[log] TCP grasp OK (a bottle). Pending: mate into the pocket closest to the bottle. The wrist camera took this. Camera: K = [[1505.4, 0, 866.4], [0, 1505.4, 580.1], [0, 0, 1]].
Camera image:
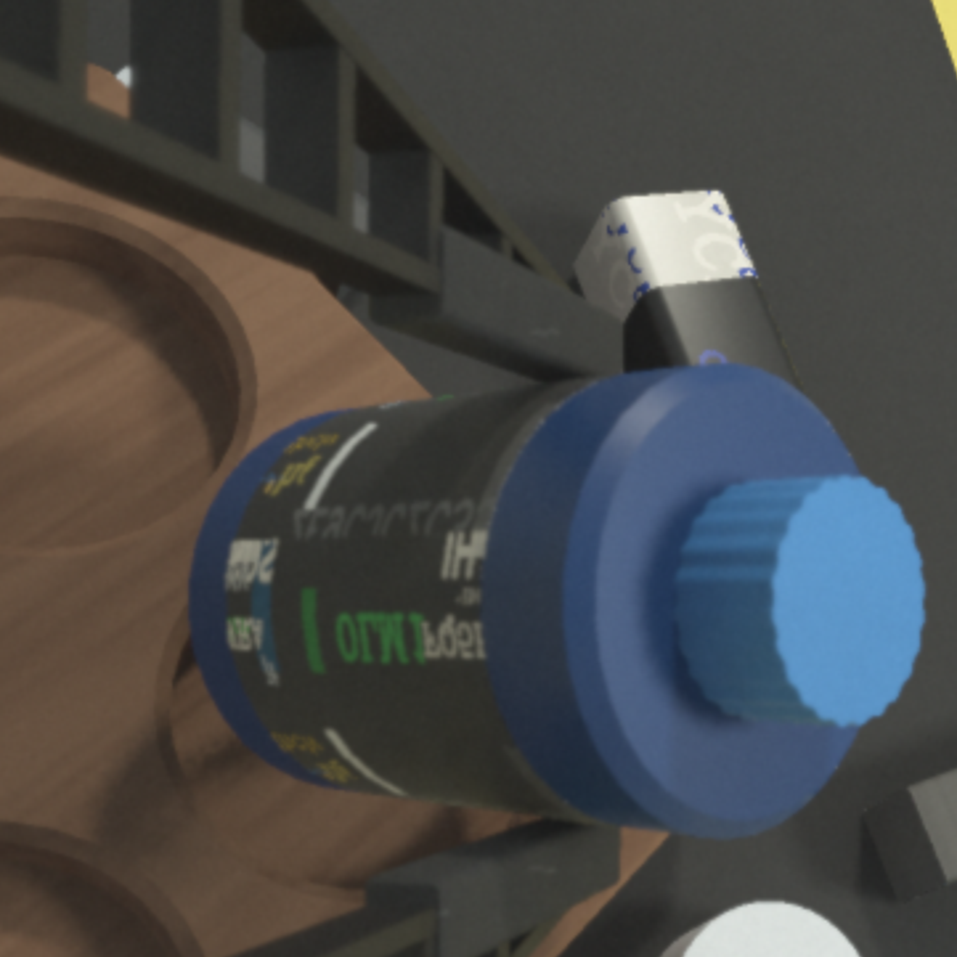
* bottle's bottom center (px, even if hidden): (360, 599)
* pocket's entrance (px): (374, 702)
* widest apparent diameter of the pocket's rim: 384 px
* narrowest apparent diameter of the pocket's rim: 351 px
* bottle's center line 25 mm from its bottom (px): (489, 599)
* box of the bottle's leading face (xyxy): [195, 427, 497, 772]
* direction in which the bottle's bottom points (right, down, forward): [-0.80, 0.01, 0.60]
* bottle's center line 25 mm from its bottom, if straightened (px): (400, 519)
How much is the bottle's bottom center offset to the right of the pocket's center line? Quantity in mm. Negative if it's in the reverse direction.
-8
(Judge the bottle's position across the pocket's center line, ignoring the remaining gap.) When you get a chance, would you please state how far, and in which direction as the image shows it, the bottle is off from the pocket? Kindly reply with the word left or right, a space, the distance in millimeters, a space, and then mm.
left 8 mm
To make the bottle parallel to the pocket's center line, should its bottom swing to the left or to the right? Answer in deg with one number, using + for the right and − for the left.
+31.3
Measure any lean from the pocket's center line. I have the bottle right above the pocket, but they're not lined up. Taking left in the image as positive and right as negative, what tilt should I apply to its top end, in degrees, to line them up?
31.3°
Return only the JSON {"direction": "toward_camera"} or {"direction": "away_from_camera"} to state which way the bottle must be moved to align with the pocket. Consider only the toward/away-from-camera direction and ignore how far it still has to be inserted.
{"direction": "toward_camera"}
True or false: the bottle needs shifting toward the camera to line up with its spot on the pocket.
True
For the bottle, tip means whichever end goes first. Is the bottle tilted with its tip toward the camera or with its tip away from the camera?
It's tilted 5.8° with its tip away from the camera.
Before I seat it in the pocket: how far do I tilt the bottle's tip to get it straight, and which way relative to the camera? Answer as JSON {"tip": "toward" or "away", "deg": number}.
{"tip": "toward", "deg": 5.8}
